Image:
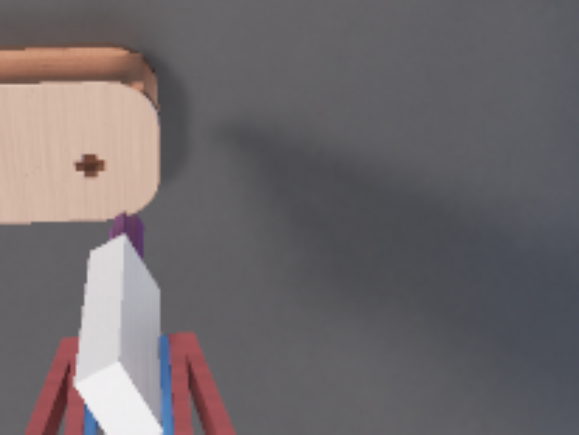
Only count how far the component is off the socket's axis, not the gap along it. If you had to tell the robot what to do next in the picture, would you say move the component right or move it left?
I'd say move it left.

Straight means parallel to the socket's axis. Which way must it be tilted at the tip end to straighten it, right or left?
left

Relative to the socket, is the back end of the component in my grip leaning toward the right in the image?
No

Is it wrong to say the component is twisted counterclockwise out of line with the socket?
No

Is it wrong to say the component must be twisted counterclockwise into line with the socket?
Yes

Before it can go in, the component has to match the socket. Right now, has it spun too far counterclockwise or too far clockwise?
counterclockwise

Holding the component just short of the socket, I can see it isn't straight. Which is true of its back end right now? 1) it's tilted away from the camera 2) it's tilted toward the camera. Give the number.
2

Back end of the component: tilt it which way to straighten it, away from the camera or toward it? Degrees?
Away from the camera, 13°

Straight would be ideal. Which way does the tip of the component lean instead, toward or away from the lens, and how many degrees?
Away from the lens, 13°

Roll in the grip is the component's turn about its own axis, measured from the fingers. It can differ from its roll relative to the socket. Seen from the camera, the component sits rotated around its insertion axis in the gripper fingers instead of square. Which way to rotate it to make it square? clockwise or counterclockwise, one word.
clockwise

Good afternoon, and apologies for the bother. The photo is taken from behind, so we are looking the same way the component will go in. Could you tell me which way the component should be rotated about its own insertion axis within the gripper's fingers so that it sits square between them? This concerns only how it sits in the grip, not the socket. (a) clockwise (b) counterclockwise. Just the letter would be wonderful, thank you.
a

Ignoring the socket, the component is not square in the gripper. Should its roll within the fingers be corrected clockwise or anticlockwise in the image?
Clockwise

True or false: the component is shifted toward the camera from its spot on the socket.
True

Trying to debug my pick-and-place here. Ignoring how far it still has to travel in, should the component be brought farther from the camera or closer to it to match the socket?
Farther

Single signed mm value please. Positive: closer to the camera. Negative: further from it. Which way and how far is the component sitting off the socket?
12
